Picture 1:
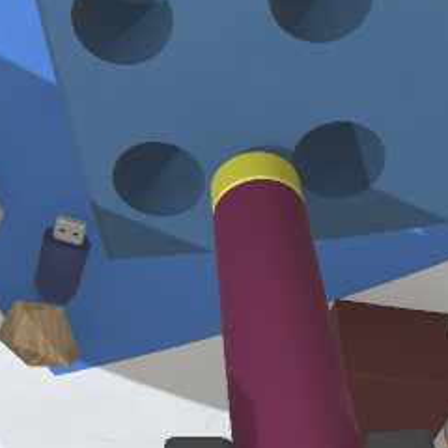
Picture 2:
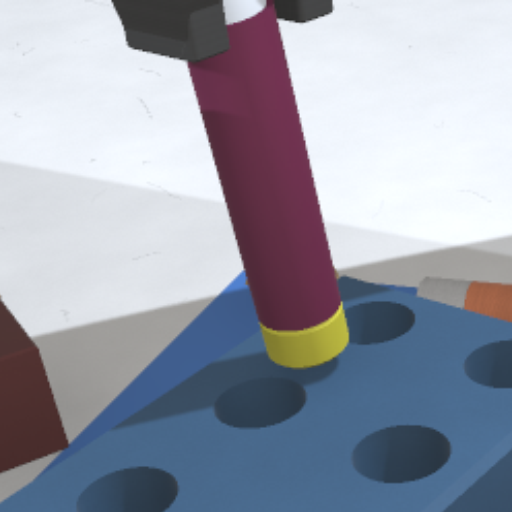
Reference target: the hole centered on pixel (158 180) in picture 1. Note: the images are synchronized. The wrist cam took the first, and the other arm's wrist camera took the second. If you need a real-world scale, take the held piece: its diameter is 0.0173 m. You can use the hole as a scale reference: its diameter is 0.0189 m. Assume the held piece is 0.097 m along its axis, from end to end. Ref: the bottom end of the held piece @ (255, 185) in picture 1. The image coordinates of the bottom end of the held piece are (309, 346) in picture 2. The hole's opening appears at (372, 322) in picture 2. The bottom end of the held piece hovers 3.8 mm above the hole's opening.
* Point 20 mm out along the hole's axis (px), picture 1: (148, 245)
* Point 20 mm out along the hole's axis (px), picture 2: (360, 238)
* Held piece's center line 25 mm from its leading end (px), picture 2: (282, 241)
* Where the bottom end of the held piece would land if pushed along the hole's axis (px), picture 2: (311, 362)
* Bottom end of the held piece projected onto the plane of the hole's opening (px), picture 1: (254, 174)
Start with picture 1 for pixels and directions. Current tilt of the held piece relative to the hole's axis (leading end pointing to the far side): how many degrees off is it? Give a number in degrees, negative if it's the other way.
+1
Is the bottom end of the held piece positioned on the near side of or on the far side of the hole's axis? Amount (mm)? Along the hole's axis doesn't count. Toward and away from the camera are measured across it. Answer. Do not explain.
4 mm to the near side
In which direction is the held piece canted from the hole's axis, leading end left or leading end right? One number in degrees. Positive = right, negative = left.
-5
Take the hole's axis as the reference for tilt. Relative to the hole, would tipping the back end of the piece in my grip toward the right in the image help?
No
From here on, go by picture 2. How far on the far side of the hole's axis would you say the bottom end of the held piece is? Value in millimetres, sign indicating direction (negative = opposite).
-13
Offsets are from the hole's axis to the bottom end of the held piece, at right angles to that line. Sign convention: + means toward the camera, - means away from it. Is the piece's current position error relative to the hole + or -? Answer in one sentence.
The error is +.
